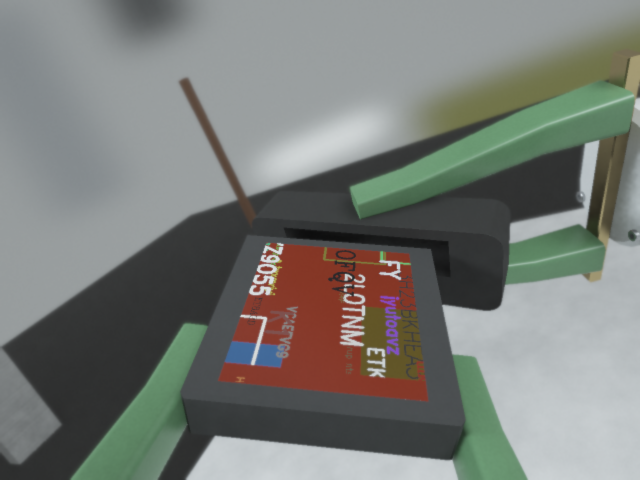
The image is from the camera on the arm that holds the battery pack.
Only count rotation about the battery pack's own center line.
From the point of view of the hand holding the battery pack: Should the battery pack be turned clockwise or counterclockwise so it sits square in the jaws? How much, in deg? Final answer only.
2° clockwise
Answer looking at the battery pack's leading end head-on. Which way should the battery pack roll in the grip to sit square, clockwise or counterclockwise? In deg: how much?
2° counterclockwise
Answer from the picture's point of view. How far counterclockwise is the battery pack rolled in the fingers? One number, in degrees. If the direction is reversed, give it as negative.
2
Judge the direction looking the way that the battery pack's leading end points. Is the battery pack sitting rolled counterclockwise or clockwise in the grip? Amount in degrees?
2° counterclockwise
